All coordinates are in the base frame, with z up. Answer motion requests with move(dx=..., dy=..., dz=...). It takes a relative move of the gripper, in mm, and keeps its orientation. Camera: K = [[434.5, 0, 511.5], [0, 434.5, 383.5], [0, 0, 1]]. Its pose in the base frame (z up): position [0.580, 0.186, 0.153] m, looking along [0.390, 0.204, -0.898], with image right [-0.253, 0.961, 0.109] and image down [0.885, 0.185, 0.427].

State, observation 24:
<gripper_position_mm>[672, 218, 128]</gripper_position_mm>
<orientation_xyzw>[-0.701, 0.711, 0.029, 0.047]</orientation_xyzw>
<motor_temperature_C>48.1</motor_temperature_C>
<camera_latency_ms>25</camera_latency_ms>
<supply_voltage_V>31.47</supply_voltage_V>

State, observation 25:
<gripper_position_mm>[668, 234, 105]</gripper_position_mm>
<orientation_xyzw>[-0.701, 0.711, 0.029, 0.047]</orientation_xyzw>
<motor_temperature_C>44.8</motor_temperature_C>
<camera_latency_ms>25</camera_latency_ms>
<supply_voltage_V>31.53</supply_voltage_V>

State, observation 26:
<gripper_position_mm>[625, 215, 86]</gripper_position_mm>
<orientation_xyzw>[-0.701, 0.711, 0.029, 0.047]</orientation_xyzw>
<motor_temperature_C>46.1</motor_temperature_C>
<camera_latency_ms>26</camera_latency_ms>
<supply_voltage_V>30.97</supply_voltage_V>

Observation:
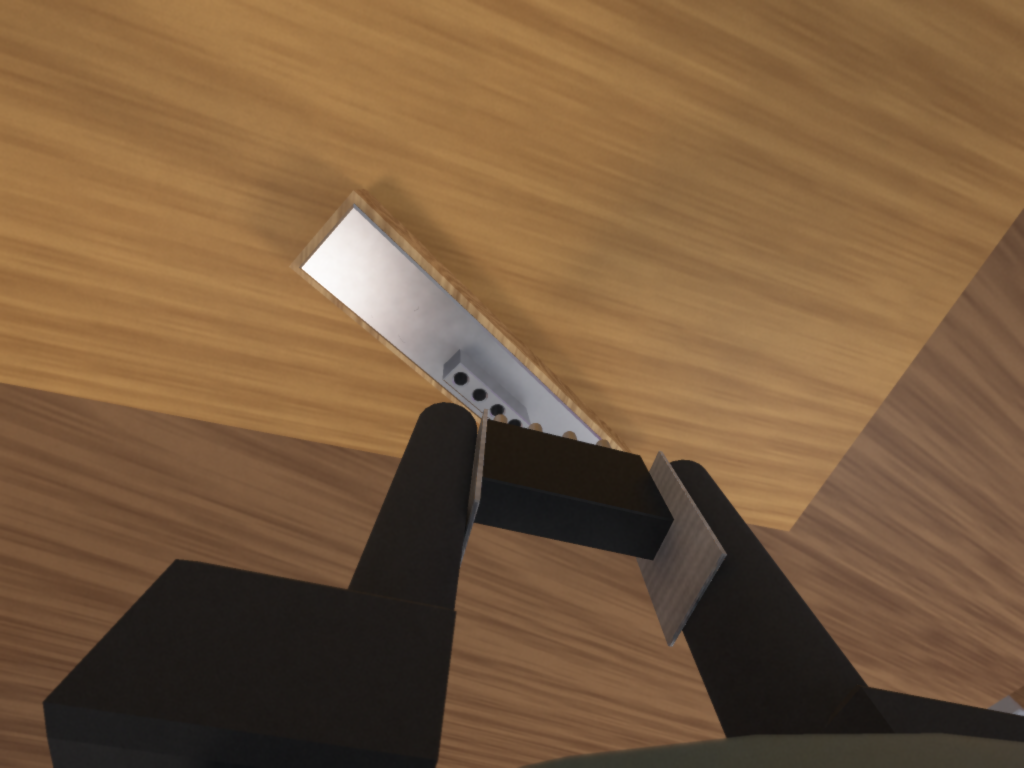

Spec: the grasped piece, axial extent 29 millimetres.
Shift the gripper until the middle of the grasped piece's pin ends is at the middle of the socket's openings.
move(dx=15, dy=-9, dz=-39)
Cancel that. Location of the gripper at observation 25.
[668, 234, 105]
